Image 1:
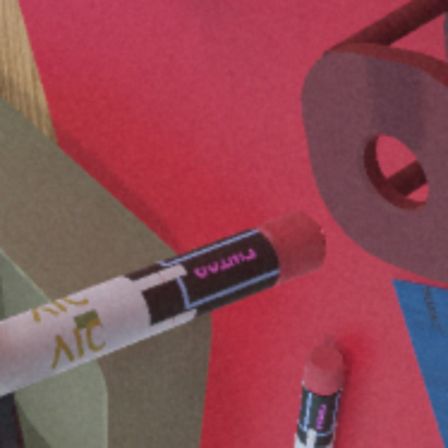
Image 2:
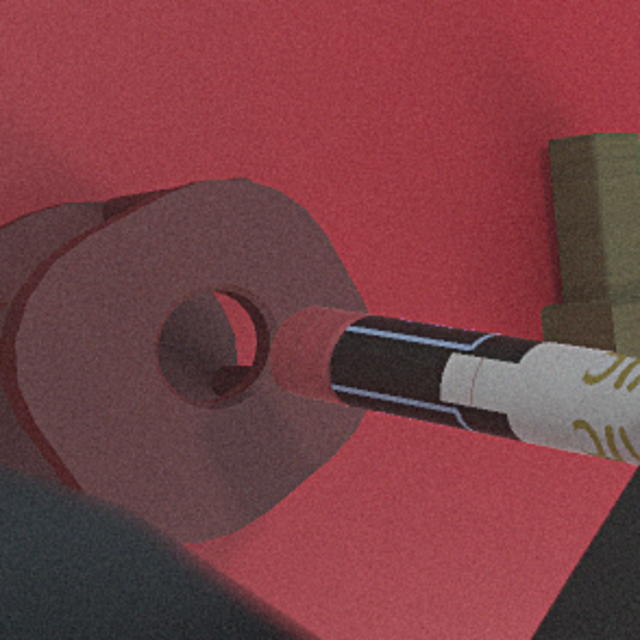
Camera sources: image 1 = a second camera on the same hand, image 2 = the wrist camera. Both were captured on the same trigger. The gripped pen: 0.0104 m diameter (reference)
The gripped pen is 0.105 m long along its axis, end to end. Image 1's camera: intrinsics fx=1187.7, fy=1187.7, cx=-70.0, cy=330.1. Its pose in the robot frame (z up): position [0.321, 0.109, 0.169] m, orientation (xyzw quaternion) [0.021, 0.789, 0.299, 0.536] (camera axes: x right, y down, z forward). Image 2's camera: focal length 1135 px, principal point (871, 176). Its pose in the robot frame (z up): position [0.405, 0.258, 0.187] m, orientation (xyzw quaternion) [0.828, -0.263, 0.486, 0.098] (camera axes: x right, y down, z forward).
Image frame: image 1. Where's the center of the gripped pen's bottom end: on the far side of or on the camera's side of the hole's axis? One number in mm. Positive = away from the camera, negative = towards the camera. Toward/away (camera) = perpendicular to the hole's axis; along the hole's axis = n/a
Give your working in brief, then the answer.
Image 1: leading end at (308, 239), hole at (391, 175)
Image 2: leading end at (303, 349), hole at (219, 345)
Let g be the gap along the axis, d the offset away from image 1's camera, and s the offset downward in image 1
s ≈ 1.7 mm
In image 1 it looks 16.2 mm out along the axis: 0.81 g + 0.59 d = 16.2
In image 2 it looks 0.7 mm across the axis (down is positive): -0.95 d - 0.32 s = 0.7
Solving: g = 21.0 mm, d = -1.3 mm
=> -1.3
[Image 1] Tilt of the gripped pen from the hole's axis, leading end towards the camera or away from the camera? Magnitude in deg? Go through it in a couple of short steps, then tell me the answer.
If it were straight, the gripped pen would be seen about 58° from end-on
It's seen about 53° from end-on
Its tail end leans 58 - 53 = 5° towards the camera, so its leading end points away from the camera
=> 5° away
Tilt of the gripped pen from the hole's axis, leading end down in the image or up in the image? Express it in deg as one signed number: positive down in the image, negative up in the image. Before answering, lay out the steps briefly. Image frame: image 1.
Leading end at (308, 239)
50 mm back along its center line: (51, 339)
If it were straight, that would be at (66, 391)
The difference has a component of 52.4 px up in the image
At about 6.5 px/mm, that's 52.4 / 6.5 = 8.1 mm
Its tail end leans asin(8.1 / 50) = 9° that way, so its leading end points down in the image
=> 9
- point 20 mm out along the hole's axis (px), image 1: (303, 230)
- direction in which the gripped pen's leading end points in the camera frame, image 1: [0.89, -0.33, 0.32]
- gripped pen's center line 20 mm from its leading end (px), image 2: (431, 372)
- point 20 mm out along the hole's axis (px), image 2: (314, 342)
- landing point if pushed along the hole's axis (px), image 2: (203, 352)
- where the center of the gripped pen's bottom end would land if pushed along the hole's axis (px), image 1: (401, 180)
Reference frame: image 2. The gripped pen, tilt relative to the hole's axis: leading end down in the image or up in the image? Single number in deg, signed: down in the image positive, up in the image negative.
-8
